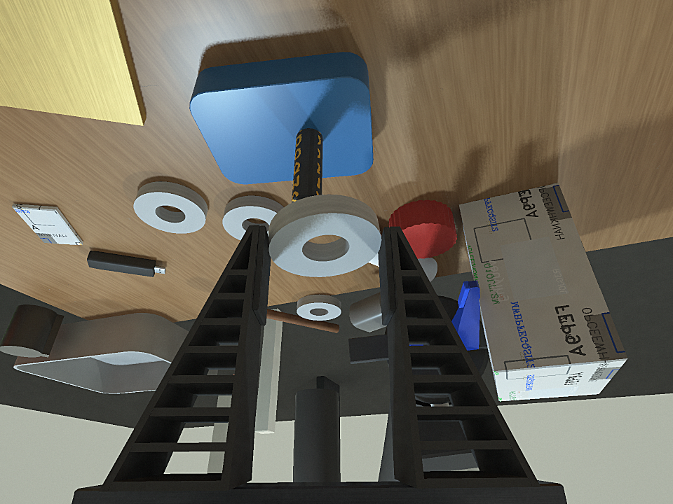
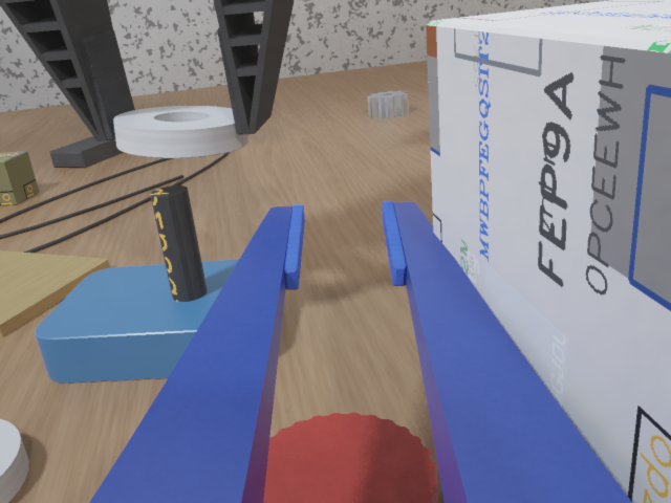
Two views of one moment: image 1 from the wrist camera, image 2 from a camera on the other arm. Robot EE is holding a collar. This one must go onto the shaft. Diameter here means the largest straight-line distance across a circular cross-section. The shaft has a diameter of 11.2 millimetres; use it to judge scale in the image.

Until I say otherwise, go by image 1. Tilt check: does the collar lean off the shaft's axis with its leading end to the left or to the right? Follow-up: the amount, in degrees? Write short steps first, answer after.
Leading end at (323, 230)
10 mm back along its center line: (326, 254)
If it were straight, that would be at (323, 255)
The difference has a component of 3.0 px to the right
At about 3.0 px/mm, that's 3.0 / 3.0 = 1.0 mm
Its back end leans asin(1.0 / 10) = 6° that way, so its leading end points to the left
Answer: 6° left

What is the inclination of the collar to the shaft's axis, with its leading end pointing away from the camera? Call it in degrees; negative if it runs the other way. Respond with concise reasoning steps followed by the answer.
Leading end at (323, 230)
10 mm back along its center line: (326, 254)
If it were straight, that would be at (323, 255)
The difference has a component of 0.4 px nearer to the camera
At about 1.57 px/mm, that's 0.4 / 1.57 = 0.3 mm
Its back end leans asin(0.3 / 10) = 2° that way, so its leading end points further from the camera
Answer: 2

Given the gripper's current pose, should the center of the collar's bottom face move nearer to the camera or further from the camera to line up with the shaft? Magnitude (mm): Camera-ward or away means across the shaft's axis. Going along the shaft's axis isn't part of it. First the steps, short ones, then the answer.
Image 1: leading end at (323, 230), shaft at (306, 204)
Image 2: leading end at (184, 142), shaft at (168, 191)
Let g be the gap along the axis, d the offset away from image 1's camera, and s the offset to the right in image 1
s ≈ 6.4 mm
In image 1 it looks 8.8 mm out along the axis: 0.78 g + 0.62 d - 0.02 s = 8.8
In image 2 it looks 13.1 mm out along the axis: 0.97 g - 0.22 d - 0.13 s = 13.1
Solving: g = 13.7 mm, d = -2.9 mm
Answer: 2.9 mm further

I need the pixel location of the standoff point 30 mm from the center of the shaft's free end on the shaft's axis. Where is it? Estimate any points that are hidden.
(303, 275)

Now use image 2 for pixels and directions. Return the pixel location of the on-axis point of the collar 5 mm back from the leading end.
(182, 125)

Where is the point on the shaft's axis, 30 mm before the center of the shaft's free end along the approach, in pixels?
(148, 89)

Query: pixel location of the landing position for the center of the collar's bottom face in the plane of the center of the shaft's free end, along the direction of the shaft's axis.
(192, 187)

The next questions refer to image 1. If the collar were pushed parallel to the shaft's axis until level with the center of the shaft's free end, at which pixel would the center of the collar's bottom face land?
(324, 199)
